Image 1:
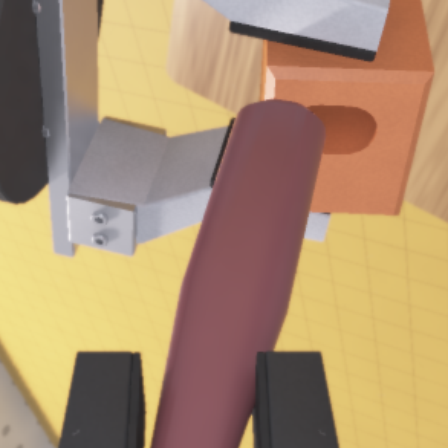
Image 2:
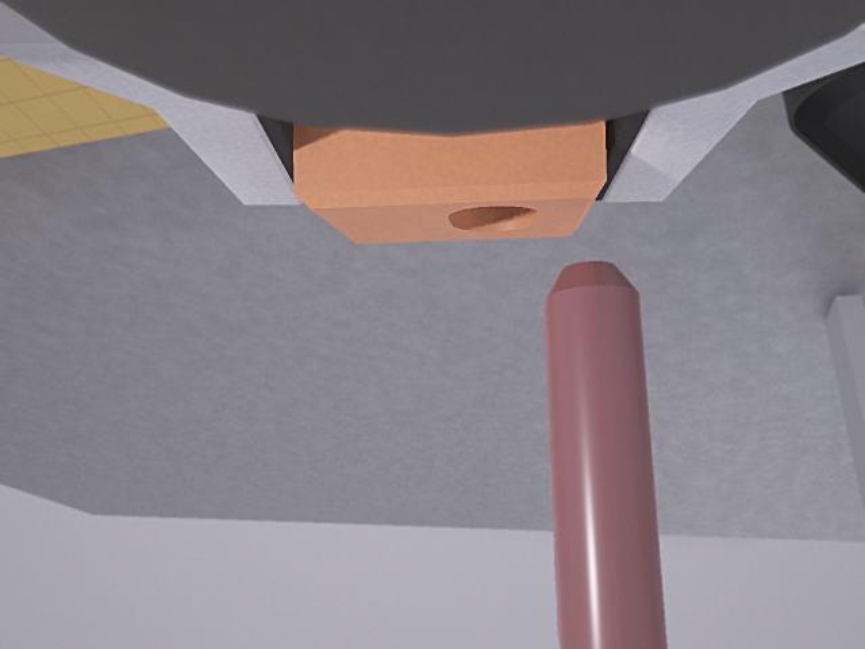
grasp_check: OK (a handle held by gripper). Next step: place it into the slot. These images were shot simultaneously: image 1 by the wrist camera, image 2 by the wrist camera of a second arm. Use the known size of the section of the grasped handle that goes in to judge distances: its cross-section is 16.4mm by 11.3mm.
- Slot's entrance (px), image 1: (331, 130)
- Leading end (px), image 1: (284, 114)
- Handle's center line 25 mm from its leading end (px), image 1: (257, 213)
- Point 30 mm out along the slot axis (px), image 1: (338, 247)
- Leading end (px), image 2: (587, 273)
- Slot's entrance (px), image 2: (493, 219)
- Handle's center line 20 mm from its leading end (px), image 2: (596, 431)
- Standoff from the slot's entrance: 9 mm
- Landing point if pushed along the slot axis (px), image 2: (585, 200)
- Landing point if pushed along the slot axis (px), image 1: (283, 81)
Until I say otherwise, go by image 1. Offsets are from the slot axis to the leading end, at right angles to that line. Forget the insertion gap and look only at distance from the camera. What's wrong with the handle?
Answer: Too close to the camera.
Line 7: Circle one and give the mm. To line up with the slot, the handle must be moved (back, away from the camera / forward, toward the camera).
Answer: Back, away from the camera, 13 mm
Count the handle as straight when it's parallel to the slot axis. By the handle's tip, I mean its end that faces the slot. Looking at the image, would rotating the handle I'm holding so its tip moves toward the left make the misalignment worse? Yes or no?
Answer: No
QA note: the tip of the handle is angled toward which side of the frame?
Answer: Right
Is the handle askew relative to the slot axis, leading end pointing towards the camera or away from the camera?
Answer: Away
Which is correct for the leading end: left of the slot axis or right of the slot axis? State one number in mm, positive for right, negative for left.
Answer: -9
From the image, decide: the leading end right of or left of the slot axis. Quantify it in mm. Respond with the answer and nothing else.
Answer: 9 mm left
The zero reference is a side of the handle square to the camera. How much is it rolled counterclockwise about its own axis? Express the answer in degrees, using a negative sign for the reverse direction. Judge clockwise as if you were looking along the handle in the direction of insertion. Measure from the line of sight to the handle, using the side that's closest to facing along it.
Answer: 7.6
